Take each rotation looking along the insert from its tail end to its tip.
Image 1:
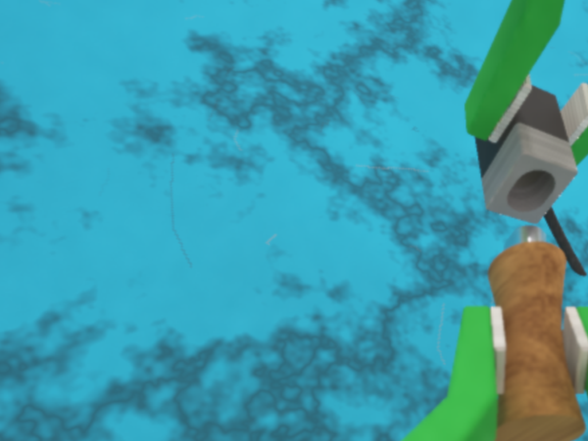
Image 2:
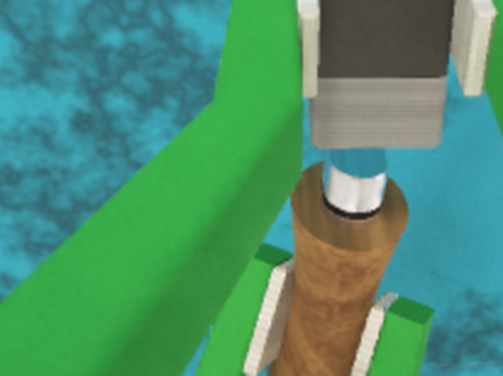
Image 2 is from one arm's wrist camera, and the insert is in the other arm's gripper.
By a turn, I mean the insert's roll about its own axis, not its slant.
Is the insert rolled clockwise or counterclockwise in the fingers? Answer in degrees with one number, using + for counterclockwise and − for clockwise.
-26
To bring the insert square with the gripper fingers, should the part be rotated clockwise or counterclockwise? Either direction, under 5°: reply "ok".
counterclockwise
